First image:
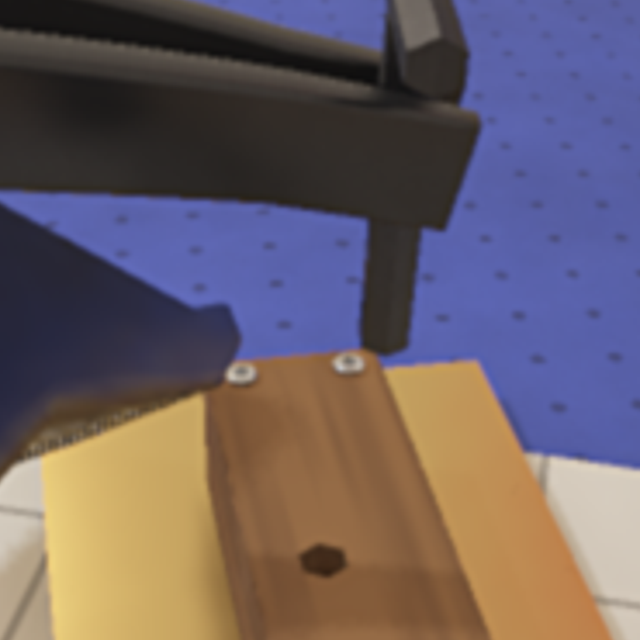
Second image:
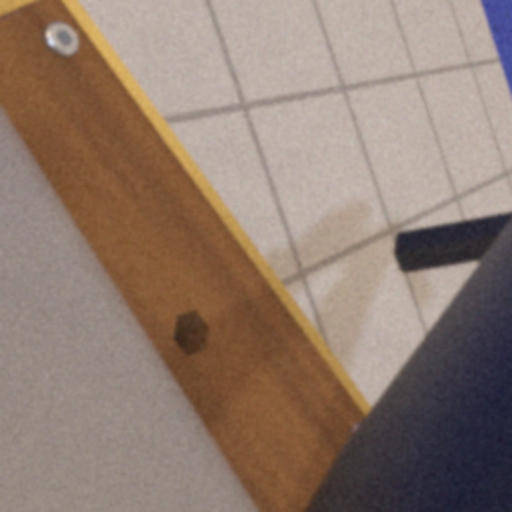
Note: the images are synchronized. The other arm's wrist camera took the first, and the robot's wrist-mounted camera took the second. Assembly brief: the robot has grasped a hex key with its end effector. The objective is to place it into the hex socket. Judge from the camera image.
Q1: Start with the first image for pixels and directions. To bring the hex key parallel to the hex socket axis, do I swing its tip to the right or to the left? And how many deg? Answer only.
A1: right, 1 degree
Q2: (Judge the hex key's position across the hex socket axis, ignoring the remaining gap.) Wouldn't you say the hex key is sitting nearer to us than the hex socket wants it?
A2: No
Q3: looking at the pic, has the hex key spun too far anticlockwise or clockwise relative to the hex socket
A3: clockwise
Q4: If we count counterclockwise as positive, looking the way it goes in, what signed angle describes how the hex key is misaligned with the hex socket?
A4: -8°
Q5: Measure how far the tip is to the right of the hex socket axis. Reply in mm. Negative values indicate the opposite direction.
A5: +6.1
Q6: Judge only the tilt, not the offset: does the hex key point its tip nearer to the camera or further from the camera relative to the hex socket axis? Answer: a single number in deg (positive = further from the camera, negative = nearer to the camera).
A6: +5
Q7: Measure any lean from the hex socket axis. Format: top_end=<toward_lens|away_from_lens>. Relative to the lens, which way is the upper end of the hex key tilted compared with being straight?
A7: top_end=toward_lens
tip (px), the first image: (383, 342)
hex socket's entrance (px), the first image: (323, 560)
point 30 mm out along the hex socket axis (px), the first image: (329, 373)
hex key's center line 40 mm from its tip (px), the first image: (413, 38)
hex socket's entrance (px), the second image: (191, 333)
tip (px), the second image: (403, 252)
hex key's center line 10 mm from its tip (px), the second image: (467, 241)
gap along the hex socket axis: 33.9 mm
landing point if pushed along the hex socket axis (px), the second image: (214, 304)
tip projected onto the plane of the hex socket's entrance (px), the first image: (369, 555)
